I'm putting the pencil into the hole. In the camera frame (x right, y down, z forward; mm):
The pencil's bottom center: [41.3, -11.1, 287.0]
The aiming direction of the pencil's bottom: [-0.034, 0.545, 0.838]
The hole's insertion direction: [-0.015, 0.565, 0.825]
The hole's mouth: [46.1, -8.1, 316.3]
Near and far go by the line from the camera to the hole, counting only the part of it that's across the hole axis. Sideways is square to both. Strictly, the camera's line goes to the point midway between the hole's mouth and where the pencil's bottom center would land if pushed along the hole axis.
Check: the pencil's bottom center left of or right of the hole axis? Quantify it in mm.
left, 1 mm

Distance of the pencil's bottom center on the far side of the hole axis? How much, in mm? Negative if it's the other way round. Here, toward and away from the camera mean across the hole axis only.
-15

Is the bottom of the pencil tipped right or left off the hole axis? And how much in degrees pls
left, 1.4°

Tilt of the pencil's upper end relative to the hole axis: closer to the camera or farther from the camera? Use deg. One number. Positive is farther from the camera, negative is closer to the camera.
-1.0
